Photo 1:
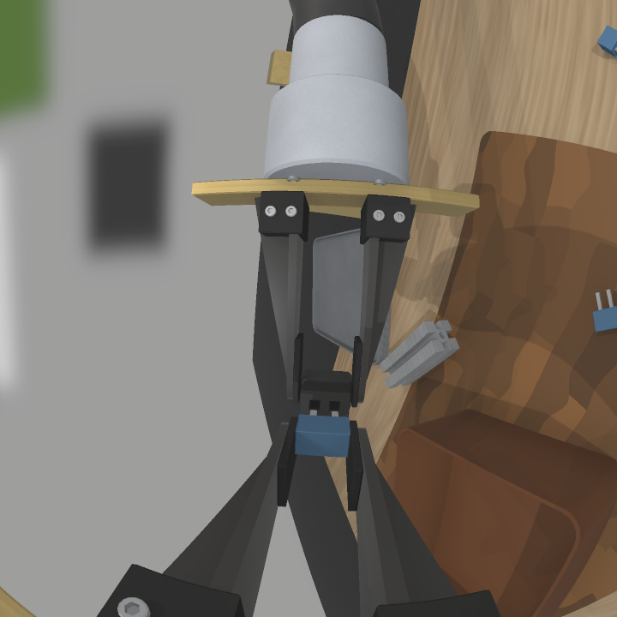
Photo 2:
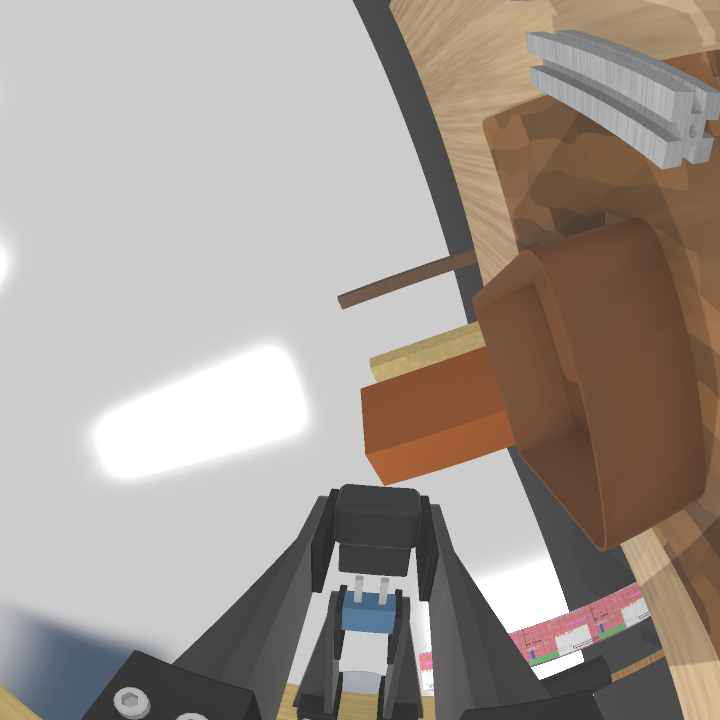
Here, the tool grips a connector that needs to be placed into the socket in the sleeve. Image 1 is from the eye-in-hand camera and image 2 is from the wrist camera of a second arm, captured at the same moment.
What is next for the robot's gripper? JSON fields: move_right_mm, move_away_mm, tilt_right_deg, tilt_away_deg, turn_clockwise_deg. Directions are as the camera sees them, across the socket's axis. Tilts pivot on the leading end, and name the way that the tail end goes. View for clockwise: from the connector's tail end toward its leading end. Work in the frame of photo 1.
{"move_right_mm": 0.0, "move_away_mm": 0.0, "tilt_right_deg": 0, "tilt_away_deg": 0, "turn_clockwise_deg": 0}

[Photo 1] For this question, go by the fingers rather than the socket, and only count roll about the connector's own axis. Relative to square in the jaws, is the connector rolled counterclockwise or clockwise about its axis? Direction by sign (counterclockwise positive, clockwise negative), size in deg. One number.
0
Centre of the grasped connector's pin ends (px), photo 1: x=324, y=413
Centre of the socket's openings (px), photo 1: x=324, y=406
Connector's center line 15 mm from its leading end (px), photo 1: x=322, y=433
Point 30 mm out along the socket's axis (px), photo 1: x=321, y=445
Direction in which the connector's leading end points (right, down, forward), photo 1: [0.07, -0.13, 0.99]
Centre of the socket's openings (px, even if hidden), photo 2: x=373, y=563
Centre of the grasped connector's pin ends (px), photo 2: x=372, y=579
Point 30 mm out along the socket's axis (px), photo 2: x=367, y=624
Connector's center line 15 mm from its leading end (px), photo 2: x=369, y=609
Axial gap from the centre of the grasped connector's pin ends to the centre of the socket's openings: 6.9 mm
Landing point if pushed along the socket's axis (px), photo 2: x=373, y=563
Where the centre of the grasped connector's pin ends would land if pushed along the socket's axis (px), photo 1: x=324, y=406
